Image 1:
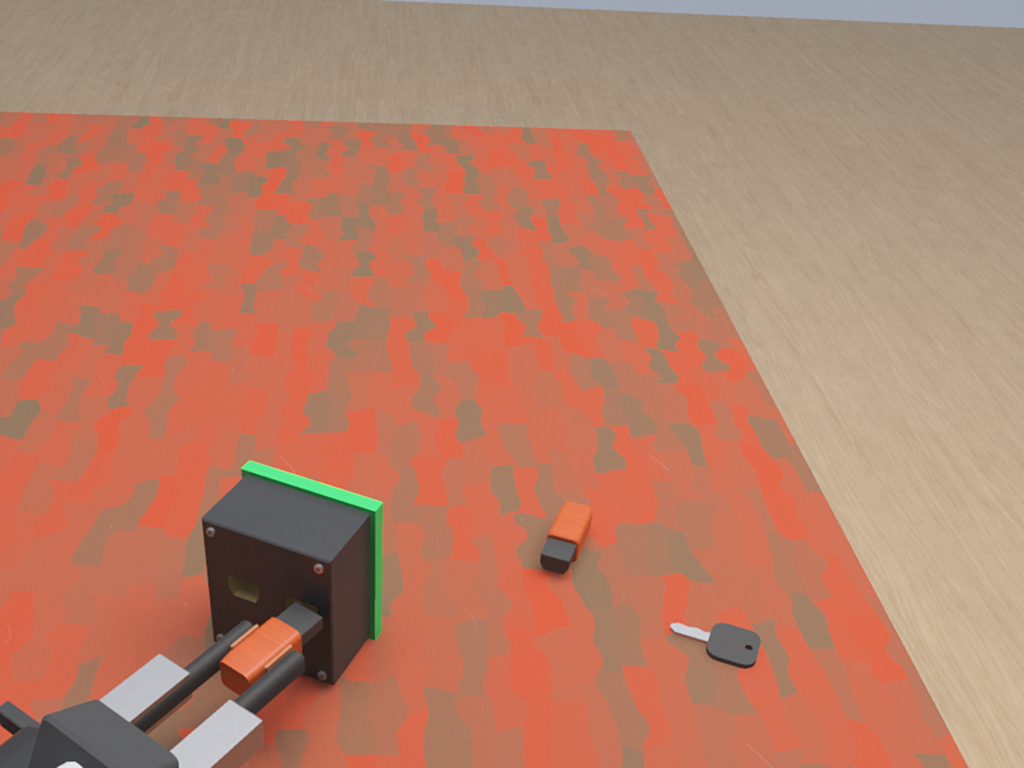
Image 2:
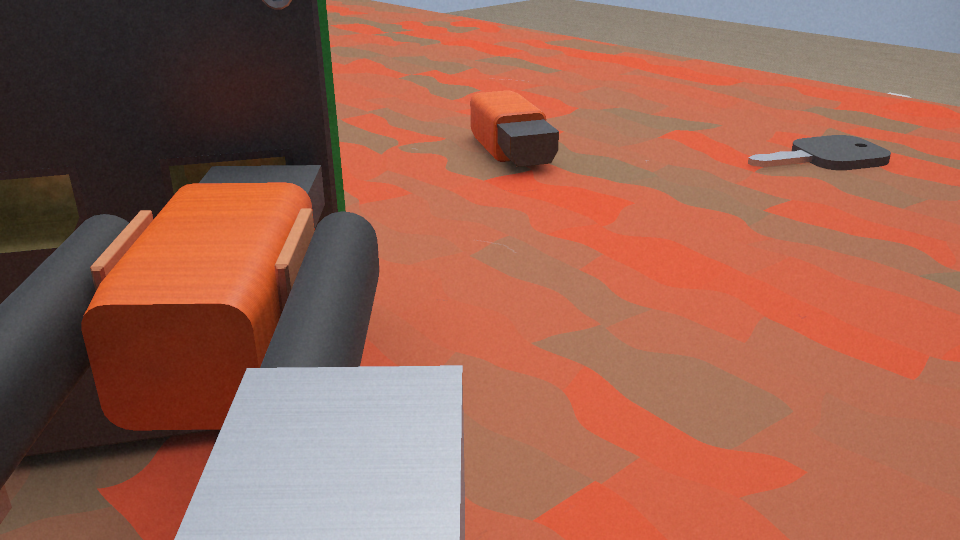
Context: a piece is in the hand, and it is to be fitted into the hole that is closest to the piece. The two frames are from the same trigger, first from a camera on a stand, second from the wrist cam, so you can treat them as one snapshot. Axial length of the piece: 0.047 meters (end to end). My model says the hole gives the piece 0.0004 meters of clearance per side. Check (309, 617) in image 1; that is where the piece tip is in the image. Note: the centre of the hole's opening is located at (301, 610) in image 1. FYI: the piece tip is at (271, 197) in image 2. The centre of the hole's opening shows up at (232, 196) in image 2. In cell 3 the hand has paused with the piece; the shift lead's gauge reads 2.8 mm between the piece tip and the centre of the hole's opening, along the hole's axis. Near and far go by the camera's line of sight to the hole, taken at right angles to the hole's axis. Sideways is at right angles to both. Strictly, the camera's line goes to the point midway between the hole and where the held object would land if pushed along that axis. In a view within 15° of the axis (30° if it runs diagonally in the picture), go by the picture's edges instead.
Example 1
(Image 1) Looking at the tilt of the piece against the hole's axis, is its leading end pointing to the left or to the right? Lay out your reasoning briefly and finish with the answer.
Leading end at (309, 617)
30 mm back along its center line: (262, 657)
If it were straight, that would be at (274, 661)
The difference has a component of 11.6 px to the left
At about 2.3 px/mm, that's 11.6 / 2.3 = 5.0 mm
Its tail end leans asin(5.0 / 30) = 10° that way, so its leading end points to the right
=> Right

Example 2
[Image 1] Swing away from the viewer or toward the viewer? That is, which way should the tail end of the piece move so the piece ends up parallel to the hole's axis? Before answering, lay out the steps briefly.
Leading end at (309, 617)
30 mm back along its center line: (262, 657)
If it were straight, that would be at (274, 661)
The difference has a component of 4.8 px away from the viewer
At about 1.39 px/mm, that's 4.8 / 1.39 = 3.5 mm
Its tail end leans asin(3.5 / 30) = 7° that way, so its leading end points toward the viewer
=> Toward

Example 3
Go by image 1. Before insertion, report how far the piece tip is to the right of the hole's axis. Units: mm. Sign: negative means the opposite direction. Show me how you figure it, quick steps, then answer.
Leading end at (309, 617), hole at (301, 610)
Gap along the axis ≈ 2.8 mm
Pushed straight in, it lands at (312, 613)
Its miss has a component of 10.8 px to the right
Scale that way ≈ 2.18 px/mm
Offset = 10.8 / 2.18 = 5.0 mm
=> +5.0
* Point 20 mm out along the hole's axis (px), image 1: (278, 638)
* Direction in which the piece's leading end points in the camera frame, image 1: [0.55, -0.43, 0.72]
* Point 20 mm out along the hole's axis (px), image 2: (226, 248)
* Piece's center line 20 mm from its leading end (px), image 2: (239, 255)
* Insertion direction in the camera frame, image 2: [-0.21, -0.42, 0.88]
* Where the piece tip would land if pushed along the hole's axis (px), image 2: (271, 191)
